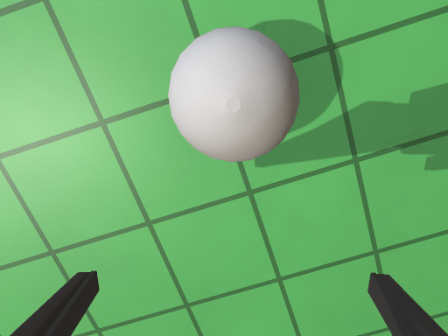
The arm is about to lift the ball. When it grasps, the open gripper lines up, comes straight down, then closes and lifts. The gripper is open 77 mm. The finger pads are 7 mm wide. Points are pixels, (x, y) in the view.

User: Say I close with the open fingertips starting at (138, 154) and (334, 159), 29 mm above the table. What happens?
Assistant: It slips out as the fingers close.
